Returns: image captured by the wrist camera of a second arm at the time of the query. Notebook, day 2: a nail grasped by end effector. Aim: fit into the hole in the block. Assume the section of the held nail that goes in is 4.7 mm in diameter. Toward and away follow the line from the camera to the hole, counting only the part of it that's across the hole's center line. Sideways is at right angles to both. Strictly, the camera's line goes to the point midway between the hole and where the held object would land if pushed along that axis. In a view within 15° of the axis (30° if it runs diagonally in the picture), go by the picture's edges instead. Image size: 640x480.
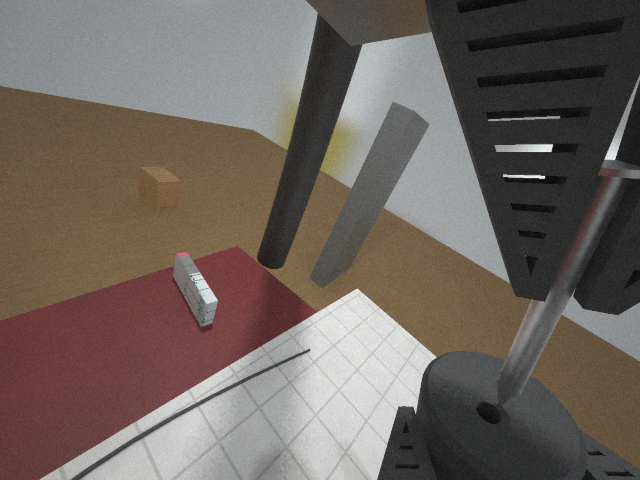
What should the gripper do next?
Swing the nail's rear end 2° to the left, pivoting on its tip. Shift the nail 1.4 mm to the left and 3.5 mm nearer to the camera. Then guide it straight in.
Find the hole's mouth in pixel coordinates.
(488, 412)
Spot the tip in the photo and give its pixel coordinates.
(499, 404)
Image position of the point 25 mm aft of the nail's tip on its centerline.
(537, 325)
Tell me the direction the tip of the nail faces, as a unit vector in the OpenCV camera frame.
[0.01, 0.90, 0.44]
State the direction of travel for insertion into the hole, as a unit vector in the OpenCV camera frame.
[0.04, 0.91, 0.42]
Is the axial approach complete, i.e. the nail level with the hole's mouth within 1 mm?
Yes
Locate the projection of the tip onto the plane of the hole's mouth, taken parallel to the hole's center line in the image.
(499, 405)
